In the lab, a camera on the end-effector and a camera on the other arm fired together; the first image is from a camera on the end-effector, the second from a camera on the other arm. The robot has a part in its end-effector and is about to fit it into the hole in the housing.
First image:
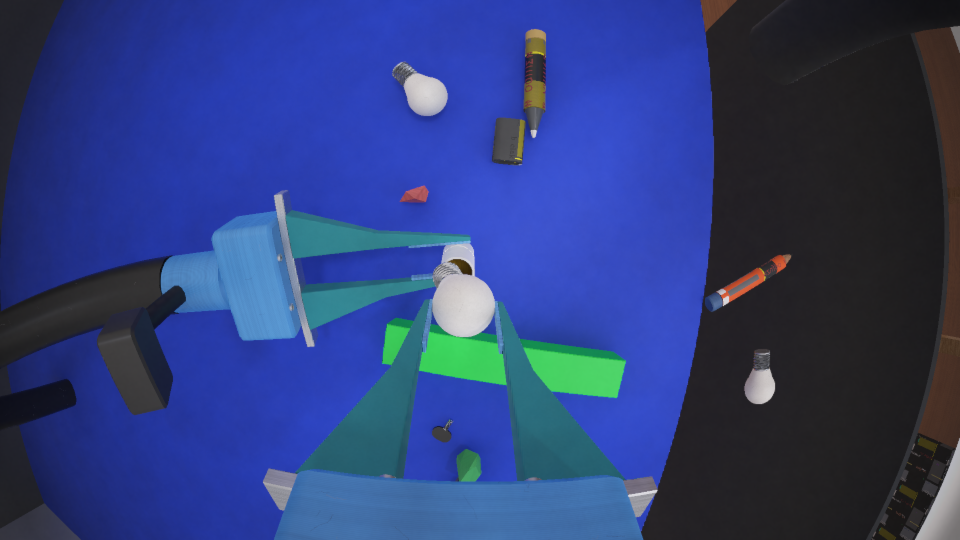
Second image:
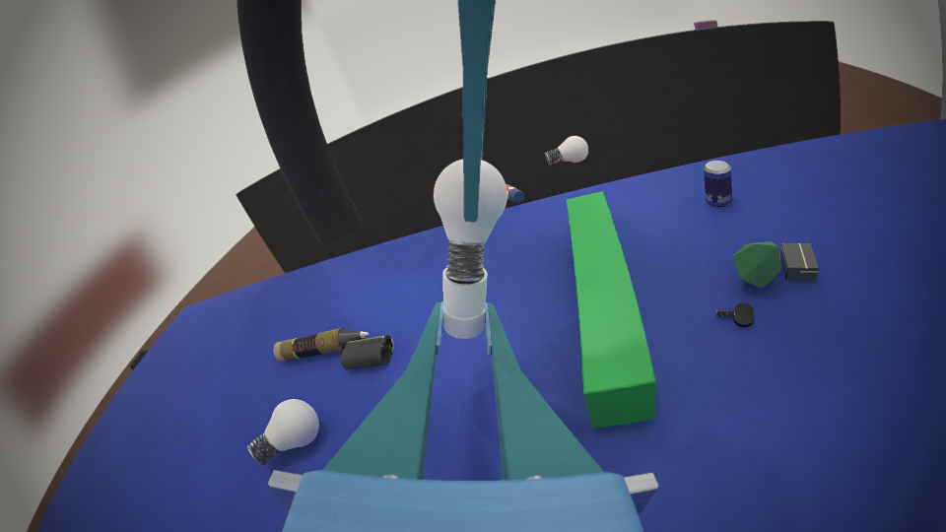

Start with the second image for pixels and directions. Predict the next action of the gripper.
Swing the part's back end 2.8 deg left and 17.2 deg closer to the camera, pivoting on its leading end. Shift the part 6.6 mm farther from the camera. Then slide it straight in.
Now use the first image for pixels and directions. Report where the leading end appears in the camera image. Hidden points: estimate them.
[445, 274]
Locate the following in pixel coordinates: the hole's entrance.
[457, 273]
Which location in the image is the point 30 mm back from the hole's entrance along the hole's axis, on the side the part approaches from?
[455, 296]
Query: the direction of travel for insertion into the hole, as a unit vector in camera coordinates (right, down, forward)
[-0.03, -0.40, 0.92]
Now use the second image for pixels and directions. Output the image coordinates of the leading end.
[464, 276]
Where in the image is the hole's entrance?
[465, 273]
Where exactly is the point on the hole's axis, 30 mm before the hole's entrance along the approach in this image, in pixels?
[466, 214]
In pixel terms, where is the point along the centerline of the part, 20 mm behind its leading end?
[467, 232]
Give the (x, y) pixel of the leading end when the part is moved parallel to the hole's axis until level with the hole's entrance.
[464, 281]
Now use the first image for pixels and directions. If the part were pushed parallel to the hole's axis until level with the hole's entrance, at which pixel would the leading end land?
[446, 272]
